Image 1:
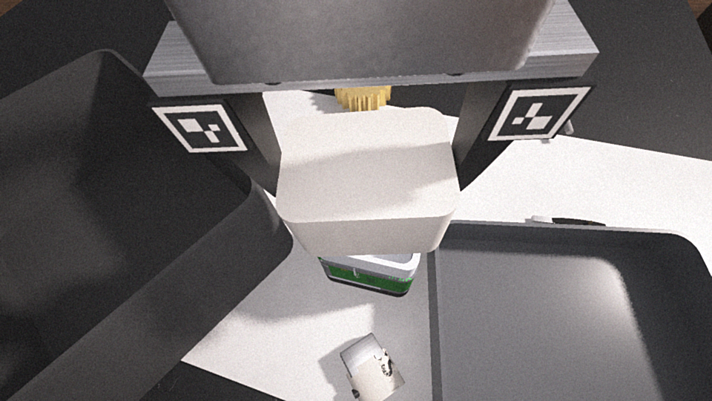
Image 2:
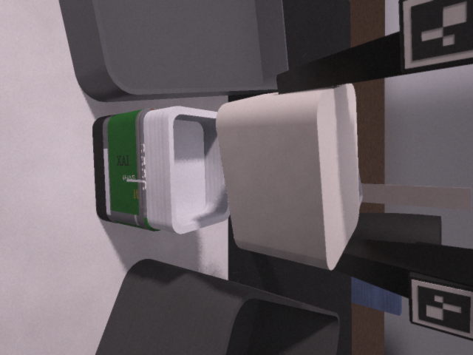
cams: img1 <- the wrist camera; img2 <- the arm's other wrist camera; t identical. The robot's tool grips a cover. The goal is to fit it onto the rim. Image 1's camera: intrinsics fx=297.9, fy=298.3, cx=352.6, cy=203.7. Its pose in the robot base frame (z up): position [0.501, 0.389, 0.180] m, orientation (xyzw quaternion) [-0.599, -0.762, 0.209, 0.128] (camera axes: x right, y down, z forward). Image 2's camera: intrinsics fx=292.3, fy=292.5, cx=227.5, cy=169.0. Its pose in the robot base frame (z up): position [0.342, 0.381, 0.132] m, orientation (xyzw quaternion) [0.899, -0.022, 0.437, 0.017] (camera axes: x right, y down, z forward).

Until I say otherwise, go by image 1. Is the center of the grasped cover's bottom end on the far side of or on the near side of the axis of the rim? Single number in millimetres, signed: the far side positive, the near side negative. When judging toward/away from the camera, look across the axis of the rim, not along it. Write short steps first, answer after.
Image 1: leading end at (369, 207), rim at (370, 223)
Image 2: leading end at (255, 168), rim at (203, 168)
Let g be the gap along the axis, d the offset away from image 1's camera, and s the offset to the right in image 1
s ≈ -0.7 mm
In image 1 it looks 6.9 mm out along the axis: 0.42 g + 0.91 d + 0.01 s = 6.9
In image 2 it looks 21.1 mm out along the axis: 0.73 g - 0.65 d - 0.2 s = 21.1
Solving: g = 25.1 mm, d = -4.0 mm
=> -4.0

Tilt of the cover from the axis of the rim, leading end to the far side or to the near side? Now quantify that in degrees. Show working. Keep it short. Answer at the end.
Leading end at (369, 207)
30 mm back along its center line: (365, 168)
If it were straight, that would be at (368, 166)
The difference has a component of 1.4 px to the near side
At about 2.42 px/mm, that's 1.4 / 2.42 = 0.6 mm
Its back end leans asin(0.6 / 30) = 1° that way, so its leading end points to the far side
=> far side, 1°

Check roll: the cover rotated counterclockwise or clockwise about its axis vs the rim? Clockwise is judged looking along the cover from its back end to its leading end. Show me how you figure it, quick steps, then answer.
Across its leading end, its midline runs from (304, 210) to (436, 204)
Matched to the rim, that would run from (307, 195) to (436, 219)
So it's rolled about 15° counterclockwise
=> counterclockwise
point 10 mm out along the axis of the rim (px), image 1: (370, 214)
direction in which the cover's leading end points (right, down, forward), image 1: [0.09, 0.45, 0.89]
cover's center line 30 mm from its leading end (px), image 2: (329, 171)
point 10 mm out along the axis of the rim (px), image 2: (220, 169)
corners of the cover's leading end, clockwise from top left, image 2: (211, 106), (271, 92), (284, 209), (236, 255)
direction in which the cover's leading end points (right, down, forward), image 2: [-0.80, -0.04, 0.59]
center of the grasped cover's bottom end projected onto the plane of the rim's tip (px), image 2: (209, 167)
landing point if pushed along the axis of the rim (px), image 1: (369, 230)
